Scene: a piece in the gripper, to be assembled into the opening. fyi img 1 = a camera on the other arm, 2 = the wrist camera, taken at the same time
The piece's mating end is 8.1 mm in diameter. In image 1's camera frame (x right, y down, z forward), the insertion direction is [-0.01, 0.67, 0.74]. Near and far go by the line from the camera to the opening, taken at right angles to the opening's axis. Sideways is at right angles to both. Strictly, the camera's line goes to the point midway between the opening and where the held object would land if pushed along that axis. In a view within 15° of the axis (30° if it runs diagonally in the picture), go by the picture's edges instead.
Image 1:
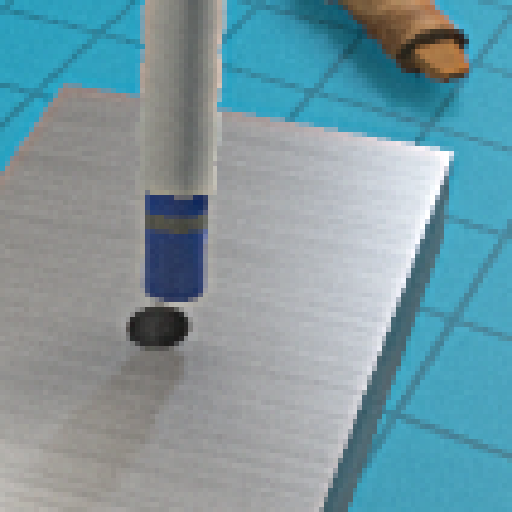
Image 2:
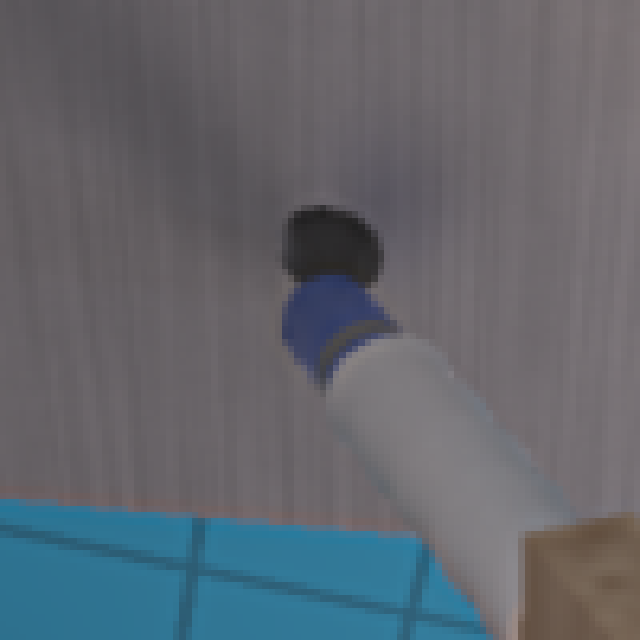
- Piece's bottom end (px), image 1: [173, 295]
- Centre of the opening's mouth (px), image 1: [158, 327]
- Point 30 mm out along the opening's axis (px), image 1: [147, 144]
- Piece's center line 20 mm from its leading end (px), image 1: [178, 143]
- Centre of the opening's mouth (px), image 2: [330, 252]
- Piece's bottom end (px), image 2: [324, 315]
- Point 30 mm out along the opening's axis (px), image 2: [283, 462]
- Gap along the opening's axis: 6.1 mm
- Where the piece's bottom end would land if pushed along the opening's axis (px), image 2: [332, 276]
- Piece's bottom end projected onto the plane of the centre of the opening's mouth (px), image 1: [175, 329]
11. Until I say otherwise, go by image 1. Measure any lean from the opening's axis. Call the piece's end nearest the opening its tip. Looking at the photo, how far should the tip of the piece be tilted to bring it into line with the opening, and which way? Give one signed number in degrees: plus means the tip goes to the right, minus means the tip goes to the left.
5°
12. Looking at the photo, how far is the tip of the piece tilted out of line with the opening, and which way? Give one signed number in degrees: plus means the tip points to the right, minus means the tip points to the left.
-5°
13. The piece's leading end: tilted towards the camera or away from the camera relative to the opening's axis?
Towards
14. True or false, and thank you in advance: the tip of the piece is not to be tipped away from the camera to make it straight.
False
